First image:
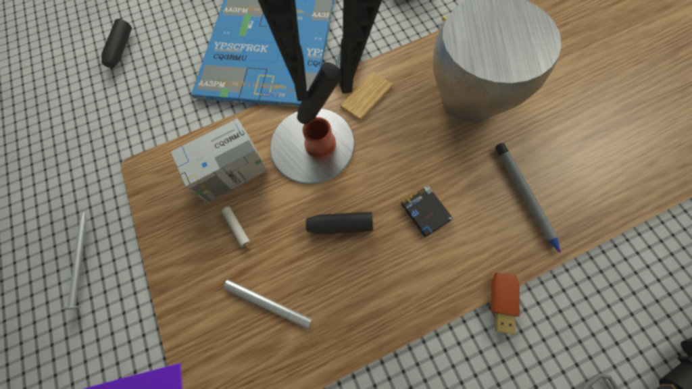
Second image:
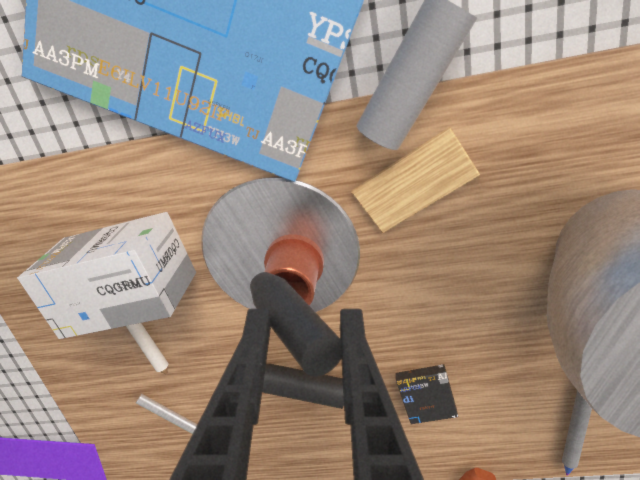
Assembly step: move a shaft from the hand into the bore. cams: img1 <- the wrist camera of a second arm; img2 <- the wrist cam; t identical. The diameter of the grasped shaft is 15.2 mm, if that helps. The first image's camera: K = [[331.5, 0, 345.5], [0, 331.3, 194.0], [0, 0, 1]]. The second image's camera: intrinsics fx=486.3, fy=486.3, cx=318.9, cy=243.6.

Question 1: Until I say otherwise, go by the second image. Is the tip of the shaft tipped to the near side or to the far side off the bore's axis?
far side

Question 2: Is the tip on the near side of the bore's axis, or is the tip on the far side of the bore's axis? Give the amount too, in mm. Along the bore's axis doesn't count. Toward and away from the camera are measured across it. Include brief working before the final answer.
The second image: tip at (262, 283), bore at (286, 291)
The first image: tip at (302, 119), bore at (316, 128)
Let g be the gap along the axis, d the offset away from the second image's camera, and s the offset to the right in the second image
s ≈ -10.3 mm
In the second image it looks -0.7 mm out along the axis: 0.58 g + 0.81 d + 0.04 s = -0.7
In the first image it looks 9.7 mm out along the axis: 0.54 g - 0.81 d - 0.24 s = 9.7
Solving: g = 6.2 mm, d = -4.8 mm
Final answer: 4.8 mm to the near side

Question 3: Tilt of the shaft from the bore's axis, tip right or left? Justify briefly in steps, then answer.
Tip at (262, 283)
50 mm back along its center line: (322, 355)
If it were straight, that would be at (231, 374)
The difference has a component of 82.5 px right
At about 3.22 px/mm, that's 82.5 / 3.22 = 25.6 mm
Its back end leans asin(25.6 / 50) = 31° that way, so its tip points left
Final answer: left
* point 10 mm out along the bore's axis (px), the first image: (314, 121)
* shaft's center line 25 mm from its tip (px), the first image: (316, 97)
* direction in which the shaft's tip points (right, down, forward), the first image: [-0.48, 0.46, 0.75]
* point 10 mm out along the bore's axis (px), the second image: (282, 306)
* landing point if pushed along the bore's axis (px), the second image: (265, 275)
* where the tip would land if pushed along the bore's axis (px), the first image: (304, 123)
